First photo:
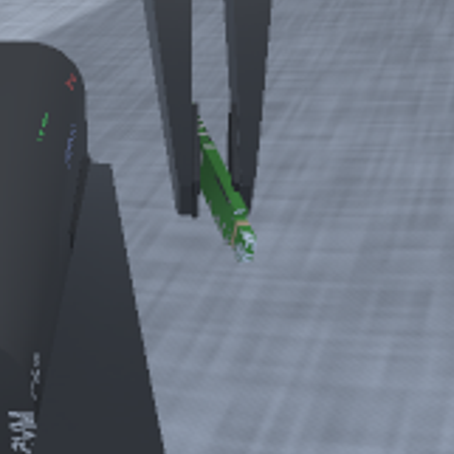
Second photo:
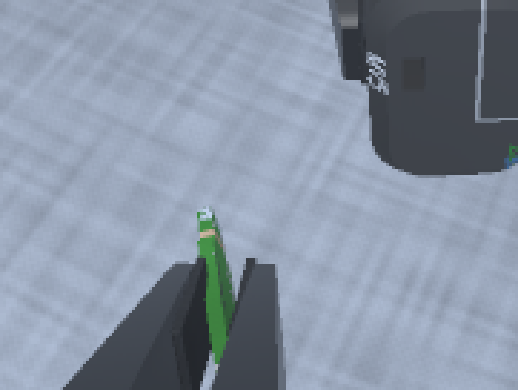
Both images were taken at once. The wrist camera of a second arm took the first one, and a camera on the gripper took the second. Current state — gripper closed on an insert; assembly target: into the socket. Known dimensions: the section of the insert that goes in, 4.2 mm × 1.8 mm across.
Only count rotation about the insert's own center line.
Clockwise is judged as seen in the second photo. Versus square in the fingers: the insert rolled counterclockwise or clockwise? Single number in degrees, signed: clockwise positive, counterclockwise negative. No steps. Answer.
-10

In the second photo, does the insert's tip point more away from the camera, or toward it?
away
